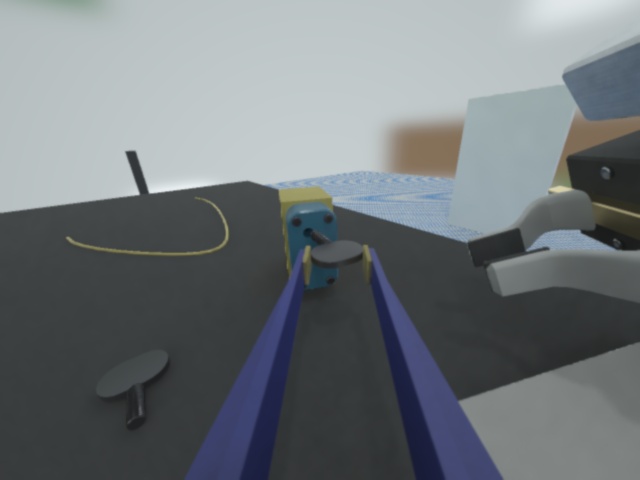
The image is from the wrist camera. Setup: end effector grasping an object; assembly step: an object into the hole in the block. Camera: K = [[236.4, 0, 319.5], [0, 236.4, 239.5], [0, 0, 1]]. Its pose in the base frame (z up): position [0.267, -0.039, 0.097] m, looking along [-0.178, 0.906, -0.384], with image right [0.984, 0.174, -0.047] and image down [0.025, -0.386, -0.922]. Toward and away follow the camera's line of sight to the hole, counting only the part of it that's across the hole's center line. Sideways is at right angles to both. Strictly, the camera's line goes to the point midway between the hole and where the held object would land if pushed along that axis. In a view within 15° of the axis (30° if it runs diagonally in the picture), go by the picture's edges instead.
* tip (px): (314, 235)
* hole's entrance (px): (308, 233)
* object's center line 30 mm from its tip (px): (341, 256)
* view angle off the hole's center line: 22°
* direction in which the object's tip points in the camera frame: [-0.44, -0.36, 0.83]
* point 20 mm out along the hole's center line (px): (314, 246)
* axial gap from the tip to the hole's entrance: 0.9 mm
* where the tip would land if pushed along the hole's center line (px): (314, 234)
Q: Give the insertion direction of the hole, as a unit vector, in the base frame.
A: [-0.36, 0.93, 0.00]
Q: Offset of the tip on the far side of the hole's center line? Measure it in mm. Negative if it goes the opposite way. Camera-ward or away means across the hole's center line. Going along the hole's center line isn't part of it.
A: 2.4
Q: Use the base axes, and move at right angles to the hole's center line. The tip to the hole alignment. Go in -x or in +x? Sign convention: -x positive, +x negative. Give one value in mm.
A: 3.3
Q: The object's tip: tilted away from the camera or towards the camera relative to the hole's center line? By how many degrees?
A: towards, 7°
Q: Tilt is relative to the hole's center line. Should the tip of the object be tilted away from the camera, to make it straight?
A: Yes
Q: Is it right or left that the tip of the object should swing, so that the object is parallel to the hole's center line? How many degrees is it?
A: right, 13°
